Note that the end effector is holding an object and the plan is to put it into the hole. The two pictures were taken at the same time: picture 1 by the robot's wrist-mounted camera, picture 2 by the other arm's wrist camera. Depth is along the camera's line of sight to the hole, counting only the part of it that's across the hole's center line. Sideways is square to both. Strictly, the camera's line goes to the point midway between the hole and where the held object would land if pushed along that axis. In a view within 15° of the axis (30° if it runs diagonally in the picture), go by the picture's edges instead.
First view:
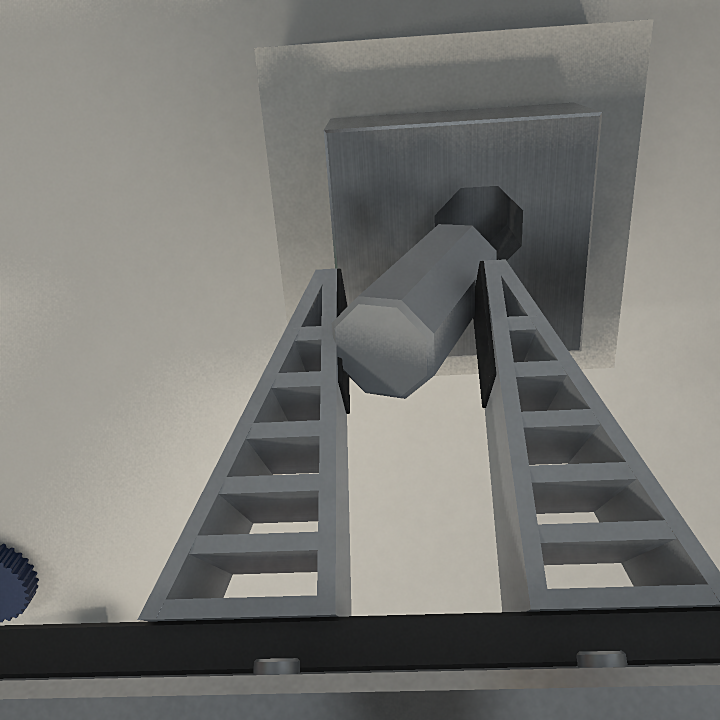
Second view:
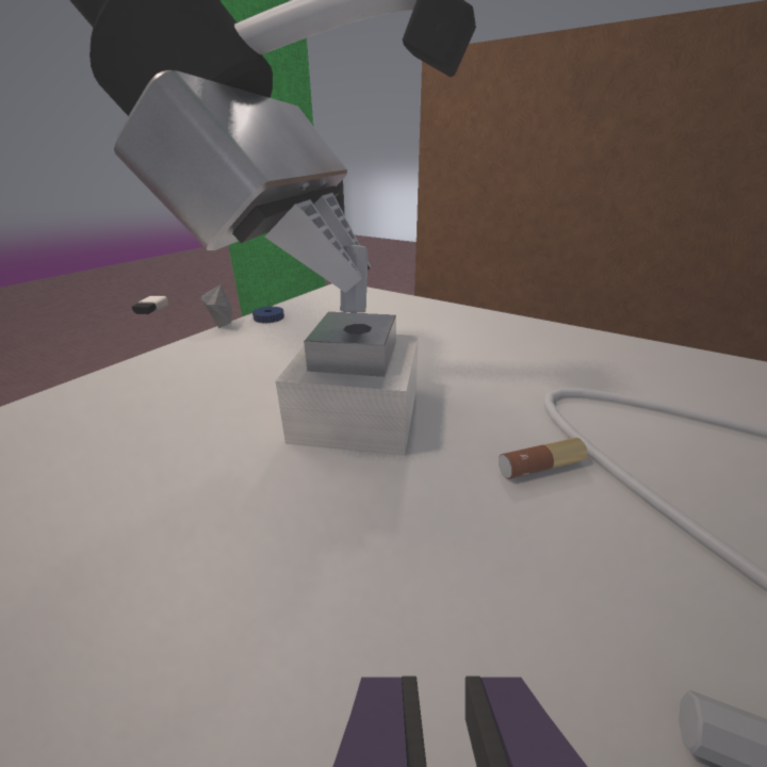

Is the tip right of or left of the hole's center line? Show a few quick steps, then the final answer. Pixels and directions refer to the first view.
Tip at [456, 263], hole at [478, 230]
Gap along the axis ≈ 8.7 mm
Pushed straight in, it lands at [452, 250]
Its miss has a component of 31.9 px left
Scale that way ≈ 5.23 px/mm
Offset = 31.9 / 5.23 = 6.1 mm
So: Left
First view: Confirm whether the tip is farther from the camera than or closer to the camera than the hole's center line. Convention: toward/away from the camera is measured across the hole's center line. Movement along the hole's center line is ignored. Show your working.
The first view: tip at [456, 263], hole at [478, 230]
The second view: tip at [353, 312], hole at [357, 328]
Let g be the gap along the axis, d the offset away from the first view's camera, and s the offset to the right in the first view
s ≈ -6.1 mm
In the first view it looks 3.4 mm out along the axis: 0.29 g + 0.95 d + 0.07 s = 3.4
In the second view it looks 10.3 mm out along the axis: 0.93 g - 0.06 d - 0.37 s = 10.3
Solving: g = 8.7 mm, d = 1.4 mm
So: Farther
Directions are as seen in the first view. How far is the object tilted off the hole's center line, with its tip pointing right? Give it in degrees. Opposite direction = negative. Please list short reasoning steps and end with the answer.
Tip at [456, 263]
30 mm back along its center line: [401, 326]
If it were straight, that would be at [478, 326]
The difference has a component of 70.6 px left
At about 6.84 px/mm, that's 70.6 / 6.84 = 10.3 mm
Its rear end leans asin(10.3 / 30) = 20° that way, so its tip points right
So: +20
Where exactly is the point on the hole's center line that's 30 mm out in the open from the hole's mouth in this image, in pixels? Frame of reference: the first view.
[504, 281]
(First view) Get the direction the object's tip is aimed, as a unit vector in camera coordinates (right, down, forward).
[0.39, -0.43, 0.81]
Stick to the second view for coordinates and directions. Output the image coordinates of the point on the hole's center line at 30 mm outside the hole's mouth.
[355, 280]
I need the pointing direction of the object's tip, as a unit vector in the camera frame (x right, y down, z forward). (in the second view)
[-0.04, 0.99, 0.15]
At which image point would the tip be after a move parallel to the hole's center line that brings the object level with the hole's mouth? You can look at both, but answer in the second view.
[353, 325]
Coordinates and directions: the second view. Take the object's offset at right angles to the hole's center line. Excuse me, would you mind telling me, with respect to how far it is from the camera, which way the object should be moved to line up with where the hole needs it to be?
Nearer the camera
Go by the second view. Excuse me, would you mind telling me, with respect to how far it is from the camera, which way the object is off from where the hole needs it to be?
Too far from the camera
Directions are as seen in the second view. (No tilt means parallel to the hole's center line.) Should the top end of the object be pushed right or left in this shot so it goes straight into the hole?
Left.
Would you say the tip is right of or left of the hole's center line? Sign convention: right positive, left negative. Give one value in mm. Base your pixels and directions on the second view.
-2.3
